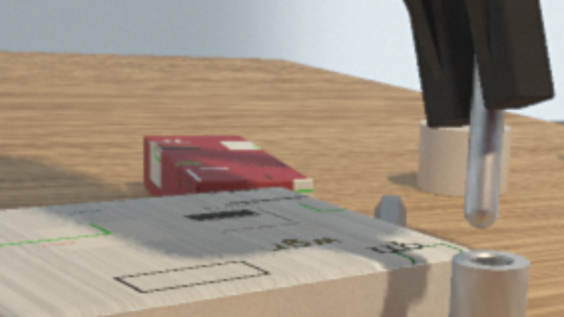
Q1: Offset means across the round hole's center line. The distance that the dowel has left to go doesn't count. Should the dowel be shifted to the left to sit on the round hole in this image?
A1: No
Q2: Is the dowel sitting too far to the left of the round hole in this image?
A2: Yes
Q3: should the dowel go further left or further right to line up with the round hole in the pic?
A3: further right
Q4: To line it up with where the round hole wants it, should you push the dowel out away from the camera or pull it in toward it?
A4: Push out
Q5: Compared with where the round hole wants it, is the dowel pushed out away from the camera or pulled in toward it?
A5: Pulled in
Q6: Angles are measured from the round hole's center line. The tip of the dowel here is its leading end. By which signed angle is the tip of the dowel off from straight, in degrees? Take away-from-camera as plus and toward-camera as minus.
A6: -26°
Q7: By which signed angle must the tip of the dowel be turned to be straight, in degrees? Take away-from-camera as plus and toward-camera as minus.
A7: +26°
